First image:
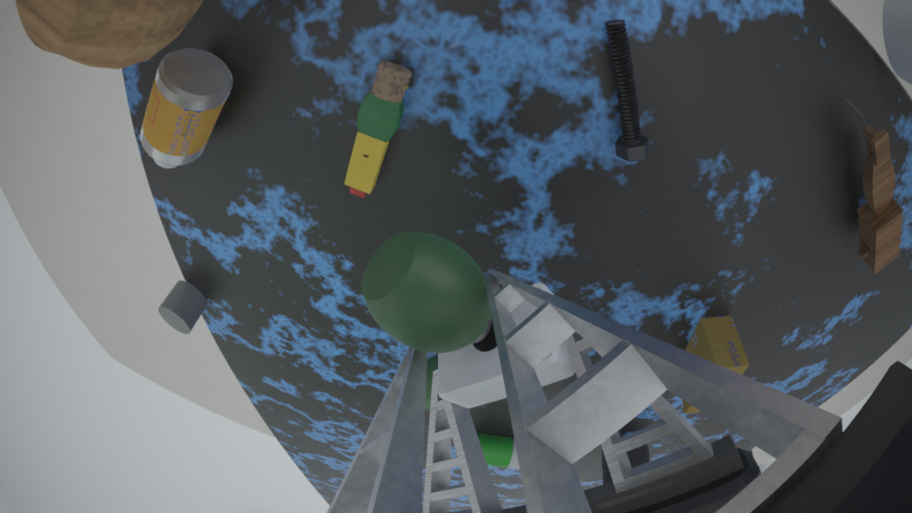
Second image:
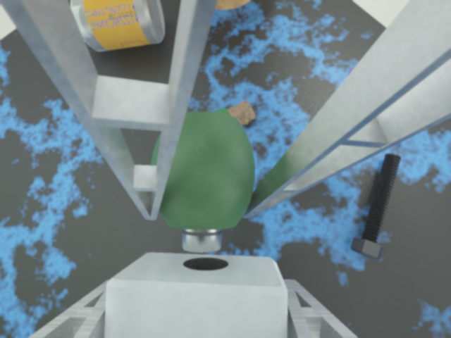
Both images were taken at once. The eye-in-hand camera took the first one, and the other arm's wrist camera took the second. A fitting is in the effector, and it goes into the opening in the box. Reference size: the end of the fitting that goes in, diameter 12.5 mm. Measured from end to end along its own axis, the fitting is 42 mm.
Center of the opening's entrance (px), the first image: (488, 332)
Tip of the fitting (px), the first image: (477, 326)
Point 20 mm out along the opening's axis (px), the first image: (452, 307)
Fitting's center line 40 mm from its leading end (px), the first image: (391, 268)
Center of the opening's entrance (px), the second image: (205, 263)
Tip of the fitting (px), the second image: (201, 247)
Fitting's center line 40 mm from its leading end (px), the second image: (205, 124)
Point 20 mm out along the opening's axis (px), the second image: (207, 200)
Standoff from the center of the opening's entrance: 4.6 mm
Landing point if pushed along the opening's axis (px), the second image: (201, 262)
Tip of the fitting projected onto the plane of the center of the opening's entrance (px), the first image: (484, 331)

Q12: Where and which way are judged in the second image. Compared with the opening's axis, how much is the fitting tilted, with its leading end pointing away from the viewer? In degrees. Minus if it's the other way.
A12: 0

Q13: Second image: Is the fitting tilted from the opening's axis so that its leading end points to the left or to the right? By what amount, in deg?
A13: 0°
